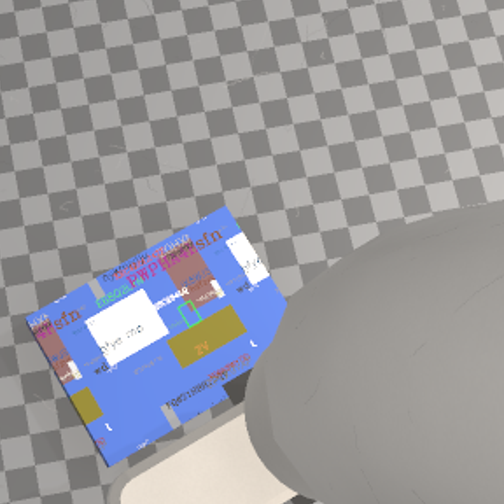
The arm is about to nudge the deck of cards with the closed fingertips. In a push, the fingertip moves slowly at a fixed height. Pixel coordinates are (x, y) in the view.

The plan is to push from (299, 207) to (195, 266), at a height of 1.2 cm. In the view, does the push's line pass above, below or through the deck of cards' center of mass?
Above it

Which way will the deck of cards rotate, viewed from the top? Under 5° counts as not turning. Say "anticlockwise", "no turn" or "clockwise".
anticlockwise
